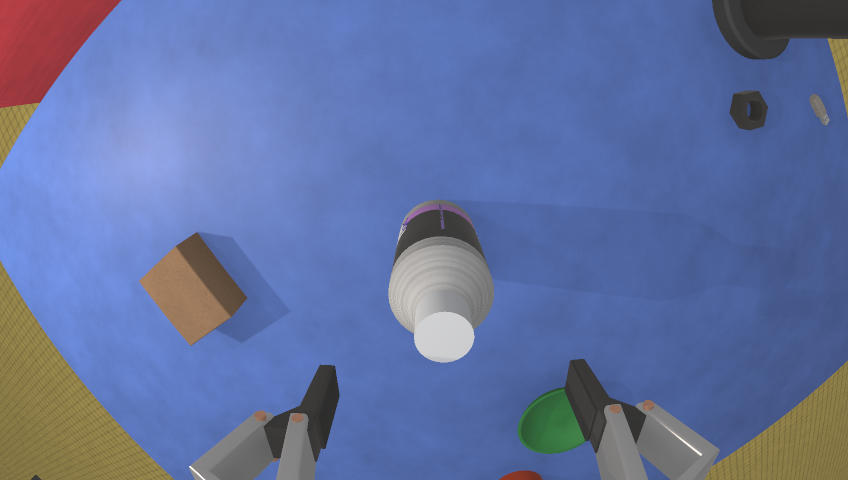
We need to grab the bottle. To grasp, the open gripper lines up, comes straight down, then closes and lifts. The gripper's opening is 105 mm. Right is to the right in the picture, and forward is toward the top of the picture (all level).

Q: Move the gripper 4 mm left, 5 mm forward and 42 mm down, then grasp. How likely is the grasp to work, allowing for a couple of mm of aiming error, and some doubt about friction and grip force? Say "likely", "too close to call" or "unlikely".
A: likely

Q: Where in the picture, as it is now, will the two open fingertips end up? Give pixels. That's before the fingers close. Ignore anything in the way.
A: [344, 325] and [540, 321]

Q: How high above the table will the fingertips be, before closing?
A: 124 mm

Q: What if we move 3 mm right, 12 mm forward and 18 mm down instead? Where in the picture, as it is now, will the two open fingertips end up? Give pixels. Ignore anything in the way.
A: [347, 337] and [565, 332]

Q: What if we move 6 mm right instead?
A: [349, 381] and [578, 374]
